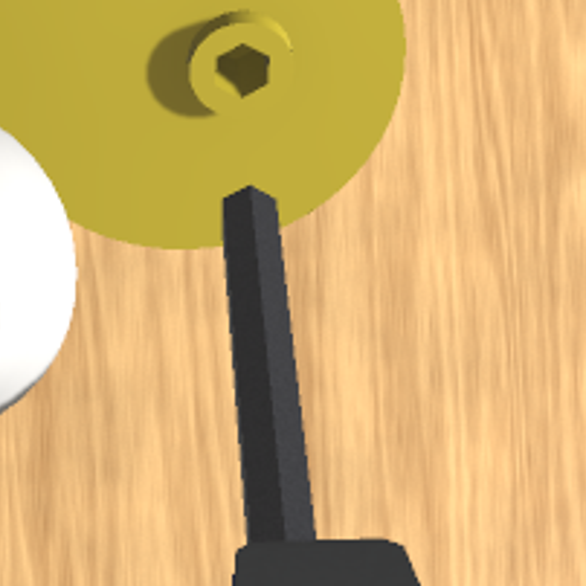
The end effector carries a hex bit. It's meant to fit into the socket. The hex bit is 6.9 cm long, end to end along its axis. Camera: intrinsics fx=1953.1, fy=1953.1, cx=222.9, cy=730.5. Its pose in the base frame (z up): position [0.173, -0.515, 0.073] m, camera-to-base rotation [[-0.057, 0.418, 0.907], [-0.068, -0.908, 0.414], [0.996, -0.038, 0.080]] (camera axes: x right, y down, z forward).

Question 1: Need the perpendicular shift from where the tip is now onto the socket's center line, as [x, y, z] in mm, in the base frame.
[-2.6, 0.7, 1.0]
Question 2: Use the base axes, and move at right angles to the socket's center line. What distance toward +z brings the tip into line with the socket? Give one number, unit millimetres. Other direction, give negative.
1.0
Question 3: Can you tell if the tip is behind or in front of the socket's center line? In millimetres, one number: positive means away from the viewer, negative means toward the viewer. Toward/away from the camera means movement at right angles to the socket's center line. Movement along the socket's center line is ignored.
2.5
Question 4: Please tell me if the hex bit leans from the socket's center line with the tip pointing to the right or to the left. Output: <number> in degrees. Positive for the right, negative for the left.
1
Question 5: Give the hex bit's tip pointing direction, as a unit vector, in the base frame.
[0.34, 0.94, 0.04]
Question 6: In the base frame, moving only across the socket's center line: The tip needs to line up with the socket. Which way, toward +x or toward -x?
-x
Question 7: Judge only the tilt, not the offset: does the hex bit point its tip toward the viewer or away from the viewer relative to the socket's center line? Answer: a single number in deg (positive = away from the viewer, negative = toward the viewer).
6
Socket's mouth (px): (242, 71)
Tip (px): (248, 210)
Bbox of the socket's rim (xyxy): [214, 44, 269, 96]
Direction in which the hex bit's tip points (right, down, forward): [-0.04, -0.71, 0.70]
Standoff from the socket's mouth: 20.7 mm
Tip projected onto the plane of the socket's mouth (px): (231, 93)
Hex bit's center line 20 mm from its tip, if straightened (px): (267, 340)
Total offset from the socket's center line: 2.9 mm
